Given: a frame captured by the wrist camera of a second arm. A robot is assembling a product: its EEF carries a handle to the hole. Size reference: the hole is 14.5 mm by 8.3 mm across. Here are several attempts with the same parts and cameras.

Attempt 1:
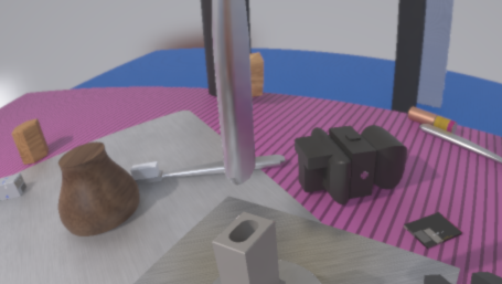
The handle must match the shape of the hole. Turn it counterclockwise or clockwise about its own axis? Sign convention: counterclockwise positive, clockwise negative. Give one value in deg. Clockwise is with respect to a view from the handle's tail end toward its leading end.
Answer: +1

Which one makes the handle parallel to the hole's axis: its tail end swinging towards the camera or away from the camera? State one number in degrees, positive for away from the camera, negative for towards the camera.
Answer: -3
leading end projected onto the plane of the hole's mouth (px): (247, 228)

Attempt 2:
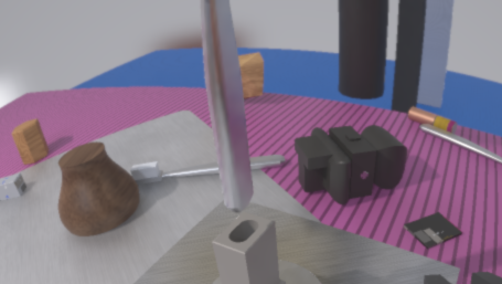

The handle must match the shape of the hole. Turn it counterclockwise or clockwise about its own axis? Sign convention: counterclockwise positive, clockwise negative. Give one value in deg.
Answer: 0

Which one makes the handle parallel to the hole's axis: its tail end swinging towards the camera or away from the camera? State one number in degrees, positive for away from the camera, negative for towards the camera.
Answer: 0
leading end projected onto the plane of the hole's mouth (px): (243, 230)

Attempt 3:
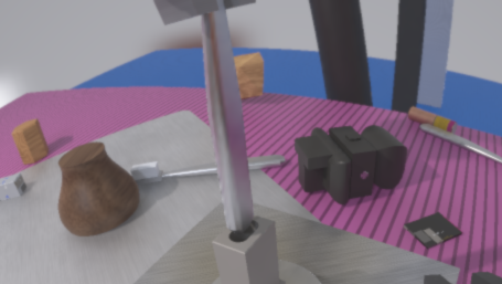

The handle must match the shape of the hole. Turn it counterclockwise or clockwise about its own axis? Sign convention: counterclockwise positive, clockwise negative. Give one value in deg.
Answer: 0

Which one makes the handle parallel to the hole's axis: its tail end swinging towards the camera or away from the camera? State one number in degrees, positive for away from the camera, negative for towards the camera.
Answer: 0
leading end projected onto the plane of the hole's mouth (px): (241, 228)

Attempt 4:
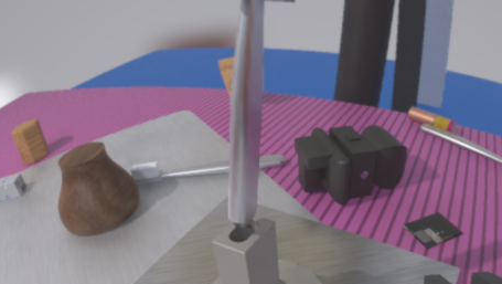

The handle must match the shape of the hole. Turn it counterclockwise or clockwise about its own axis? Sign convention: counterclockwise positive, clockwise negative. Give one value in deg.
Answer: 0

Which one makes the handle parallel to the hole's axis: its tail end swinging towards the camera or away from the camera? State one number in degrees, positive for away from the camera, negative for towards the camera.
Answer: -5
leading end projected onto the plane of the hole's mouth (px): (243, 230)

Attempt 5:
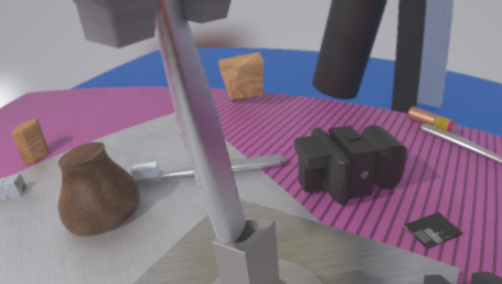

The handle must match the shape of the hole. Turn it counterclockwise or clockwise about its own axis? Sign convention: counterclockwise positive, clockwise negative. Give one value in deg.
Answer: +1

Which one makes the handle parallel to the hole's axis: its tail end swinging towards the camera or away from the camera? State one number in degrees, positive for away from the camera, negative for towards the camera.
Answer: +11
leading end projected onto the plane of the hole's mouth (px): (234, 242)

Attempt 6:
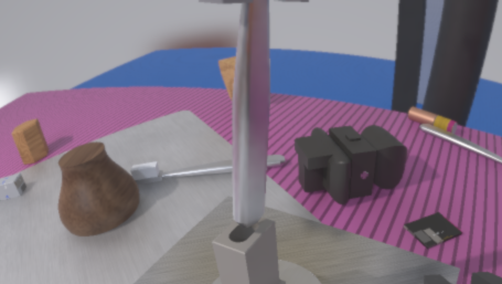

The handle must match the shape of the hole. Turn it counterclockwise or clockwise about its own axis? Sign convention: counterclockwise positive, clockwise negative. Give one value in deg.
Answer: +18
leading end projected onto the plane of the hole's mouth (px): (249, 228)

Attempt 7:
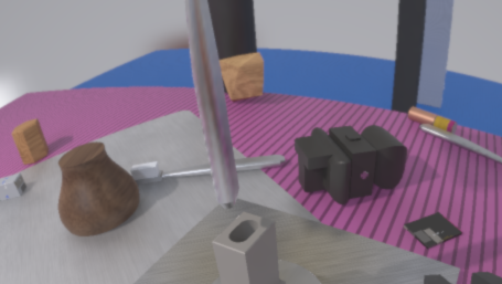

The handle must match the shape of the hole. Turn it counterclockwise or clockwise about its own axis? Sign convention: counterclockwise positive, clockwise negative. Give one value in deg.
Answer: -24

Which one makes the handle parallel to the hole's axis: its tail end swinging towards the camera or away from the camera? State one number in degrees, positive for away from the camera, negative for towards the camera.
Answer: -3
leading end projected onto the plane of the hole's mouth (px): (234, 228)

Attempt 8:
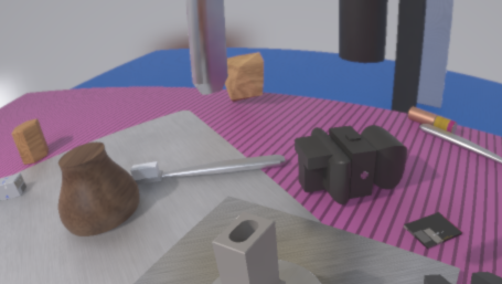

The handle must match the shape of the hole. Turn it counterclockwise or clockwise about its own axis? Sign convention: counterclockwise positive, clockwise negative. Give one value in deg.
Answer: 0

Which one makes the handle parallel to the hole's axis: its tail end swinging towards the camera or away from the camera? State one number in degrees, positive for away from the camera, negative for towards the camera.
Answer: -4
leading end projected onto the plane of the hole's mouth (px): (232, 227)
